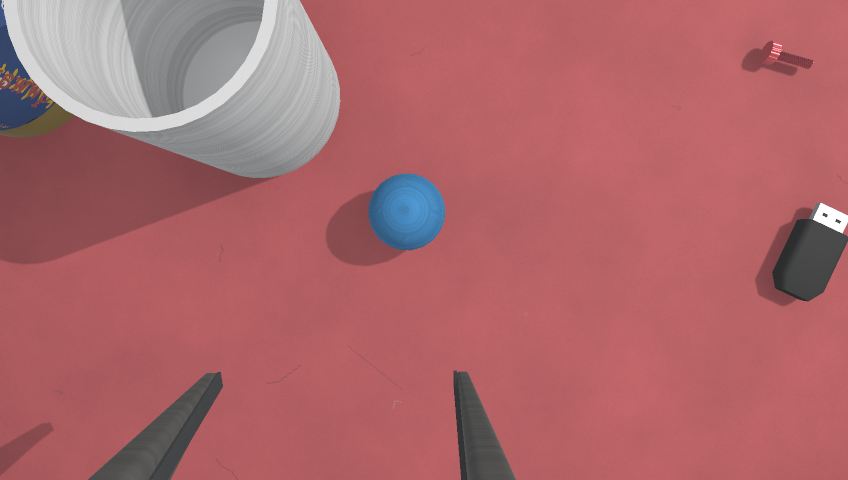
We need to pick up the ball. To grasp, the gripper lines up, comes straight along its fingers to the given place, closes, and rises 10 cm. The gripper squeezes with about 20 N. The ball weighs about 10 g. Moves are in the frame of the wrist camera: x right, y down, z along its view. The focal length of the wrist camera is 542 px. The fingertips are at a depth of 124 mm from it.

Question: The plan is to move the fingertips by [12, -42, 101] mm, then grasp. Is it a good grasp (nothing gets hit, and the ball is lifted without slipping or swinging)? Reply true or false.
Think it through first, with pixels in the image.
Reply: Open fingertips: [340, 214] and [468, 213]
Their height above the table: 18 mm
Way in: clear.
The fingers overlap it by 14 mm from their tips.
Width at the pads: 30 mm
Once gripped, the pads press on it about 10° from head-on.
Weight: about 10 g
Center of mass: [406, 211]
The pads can hold that.
Answer: true

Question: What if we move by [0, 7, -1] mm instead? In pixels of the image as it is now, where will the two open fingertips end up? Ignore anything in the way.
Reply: [222, 412] and [455, 410]

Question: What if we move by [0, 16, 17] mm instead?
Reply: [246, 422] and [449, 421]
